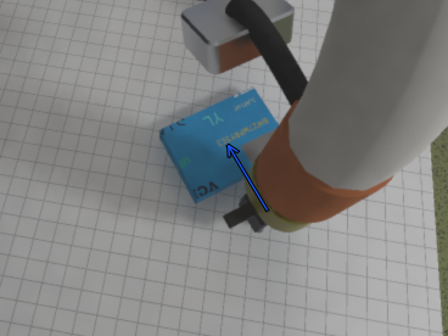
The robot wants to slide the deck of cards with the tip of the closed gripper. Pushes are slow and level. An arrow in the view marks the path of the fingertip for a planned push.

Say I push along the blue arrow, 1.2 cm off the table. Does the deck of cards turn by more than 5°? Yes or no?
No

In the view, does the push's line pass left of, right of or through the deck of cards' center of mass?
Through it

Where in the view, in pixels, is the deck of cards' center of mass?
(225, 143)

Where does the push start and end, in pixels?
From (267, 210) to (228, 145)
